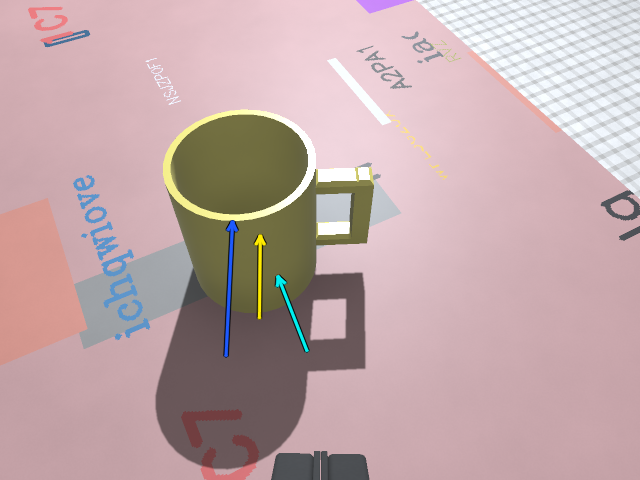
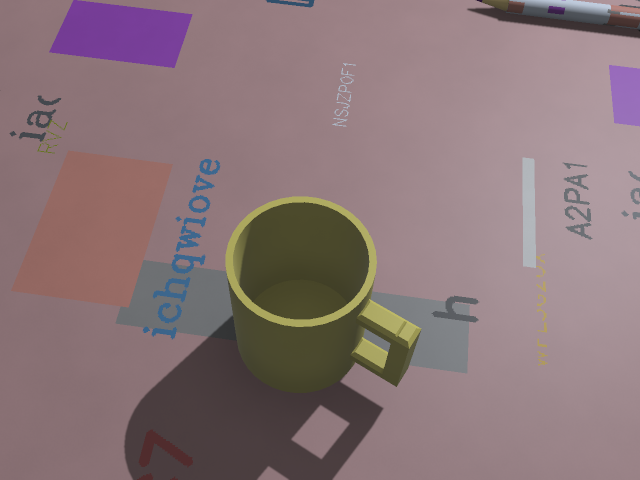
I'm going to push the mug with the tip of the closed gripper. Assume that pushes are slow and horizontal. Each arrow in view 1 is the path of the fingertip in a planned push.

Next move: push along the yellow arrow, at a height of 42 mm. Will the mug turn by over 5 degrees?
No.
